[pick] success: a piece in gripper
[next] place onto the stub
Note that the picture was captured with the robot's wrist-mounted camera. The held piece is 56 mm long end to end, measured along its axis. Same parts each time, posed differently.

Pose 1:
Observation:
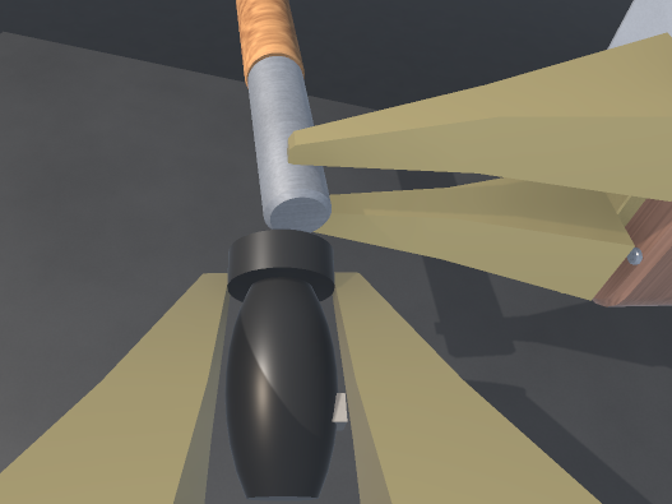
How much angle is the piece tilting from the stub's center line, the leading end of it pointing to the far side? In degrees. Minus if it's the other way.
-12

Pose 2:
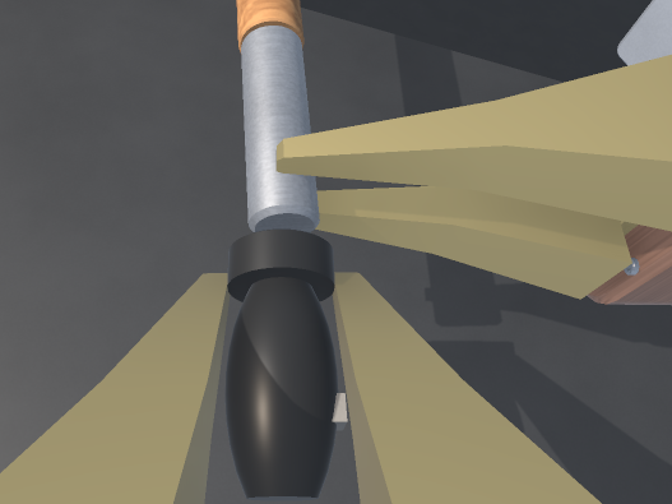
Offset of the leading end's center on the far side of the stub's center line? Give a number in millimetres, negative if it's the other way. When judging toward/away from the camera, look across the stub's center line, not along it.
2
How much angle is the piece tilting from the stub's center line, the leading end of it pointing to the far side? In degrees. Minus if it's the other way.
0

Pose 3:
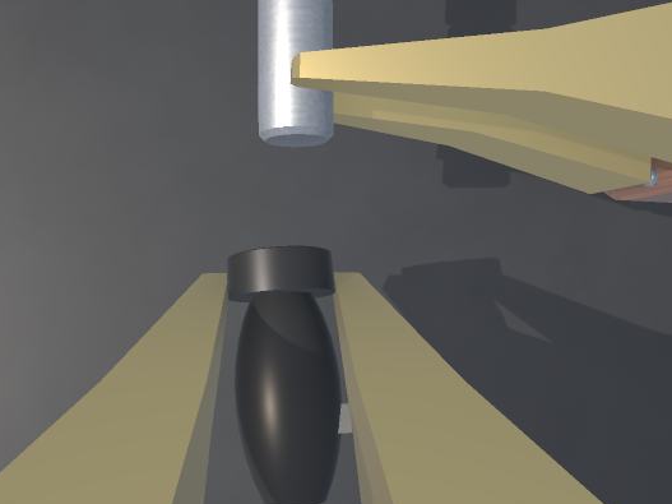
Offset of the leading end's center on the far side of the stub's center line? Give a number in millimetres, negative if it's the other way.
5
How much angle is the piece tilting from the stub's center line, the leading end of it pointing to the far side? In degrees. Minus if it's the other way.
10

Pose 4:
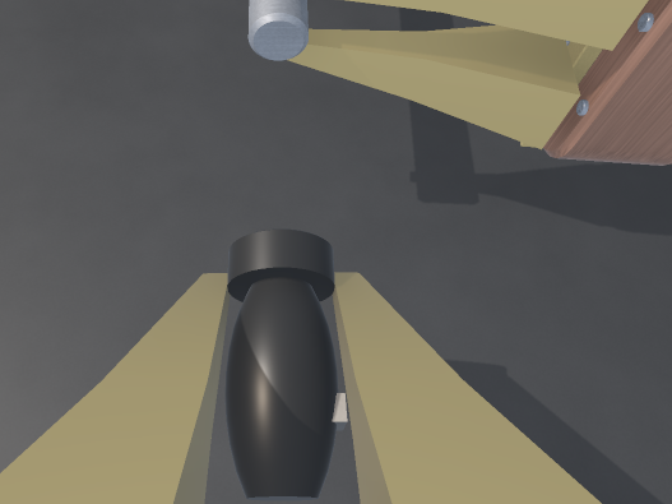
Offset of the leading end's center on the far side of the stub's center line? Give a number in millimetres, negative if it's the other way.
6
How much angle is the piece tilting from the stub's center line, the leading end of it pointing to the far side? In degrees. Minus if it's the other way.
-3

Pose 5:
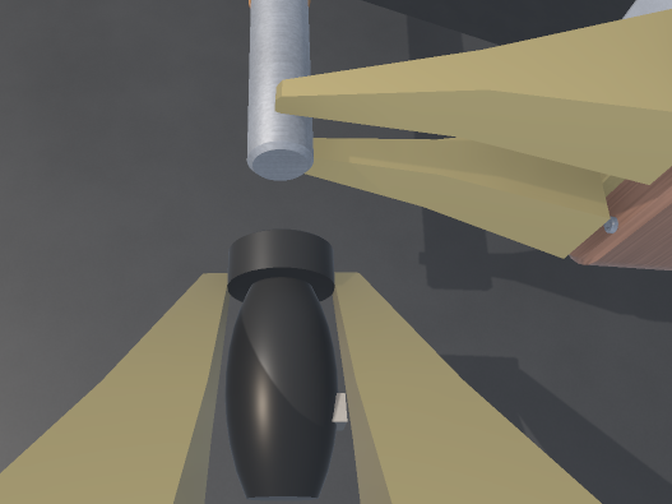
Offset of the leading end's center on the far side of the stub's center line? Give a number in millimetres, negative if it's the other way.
0
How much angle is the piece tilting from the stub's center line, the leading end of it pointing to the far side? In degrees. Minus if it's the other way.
0

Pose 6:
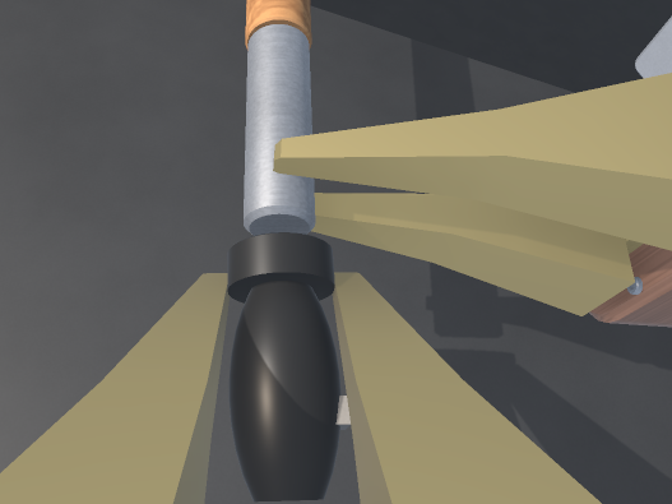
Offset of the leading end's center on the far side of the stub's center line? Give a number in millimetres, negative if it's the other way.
3
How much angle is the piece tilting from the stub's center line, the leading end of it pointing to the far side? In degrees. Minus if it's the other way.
-3

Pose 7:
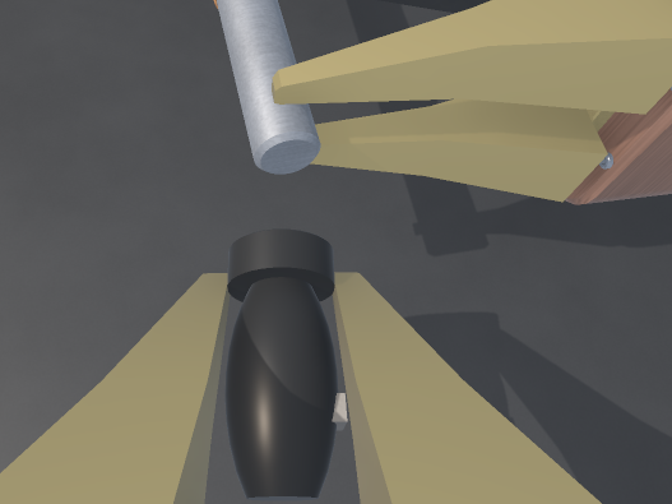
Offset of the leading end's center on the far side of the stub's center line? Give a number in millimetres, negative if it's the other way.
3
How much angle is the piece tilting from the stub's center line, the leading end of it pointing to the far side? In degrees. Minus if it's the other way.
2

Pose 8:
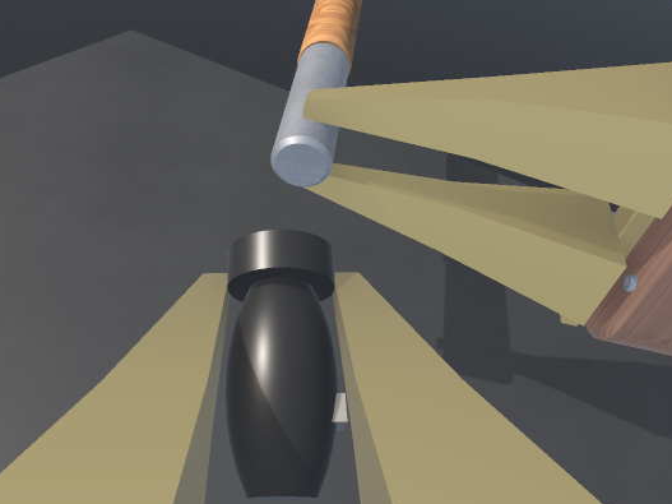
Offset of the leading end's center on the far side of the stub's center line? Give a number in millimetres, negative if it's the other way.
2
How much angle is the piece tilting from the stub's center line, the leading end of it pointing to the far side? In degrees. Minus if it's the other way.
-18
